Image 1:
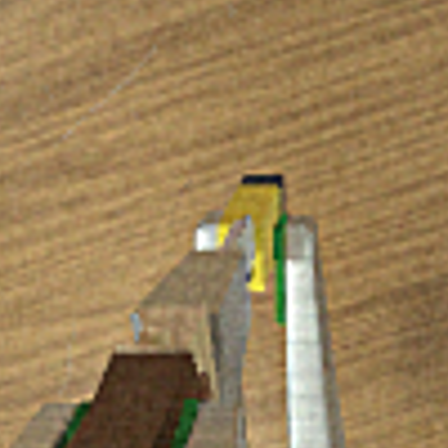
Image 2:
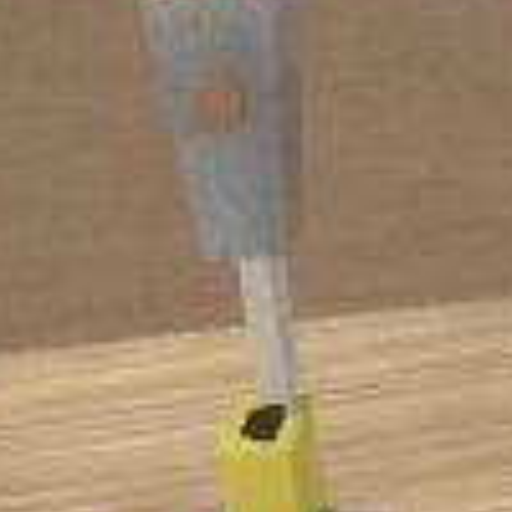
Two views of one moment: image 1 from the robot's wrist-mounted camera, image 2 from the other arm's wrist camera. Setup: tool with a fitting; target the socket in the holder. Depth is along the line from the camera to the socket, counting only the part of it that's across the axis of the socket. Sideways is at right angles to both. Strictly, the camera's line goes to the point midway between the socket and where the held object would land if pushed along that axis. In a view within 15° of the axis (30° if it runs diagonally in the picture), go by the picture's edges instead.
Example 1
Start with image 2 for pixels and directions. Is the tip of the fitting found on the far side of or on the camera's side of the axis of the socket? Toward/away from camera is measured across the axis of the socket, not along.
Far side
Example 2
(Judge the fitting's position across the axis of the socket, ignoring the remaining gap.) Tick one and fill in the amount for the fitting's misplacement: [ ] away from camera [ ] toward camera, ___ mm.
Away from camera, 4.2 mm
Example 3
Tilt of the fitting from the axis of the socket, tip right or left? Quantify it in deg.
0.0°
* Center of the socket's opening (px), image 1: (240, 258)
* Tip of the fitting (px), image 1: (243, 236)
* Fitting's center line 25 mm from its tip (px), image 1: (211, 305)
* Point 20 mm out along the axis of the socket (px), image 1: (215, 313)
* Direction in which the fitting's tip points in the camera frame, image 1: [0.04, -0.37, 0.93]
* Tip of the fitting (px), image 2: (280, 389)
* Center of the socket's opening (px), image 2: (263, 422)
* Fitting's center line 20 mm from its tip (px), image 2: (252, 209)
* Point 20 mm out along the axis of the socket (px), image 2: (232, 238)
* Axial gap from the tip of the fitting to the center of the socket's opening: 1.2 mm
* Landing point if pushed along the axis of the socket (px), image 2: (282, 399)
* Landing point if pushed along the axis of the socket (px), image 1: (245, 233)
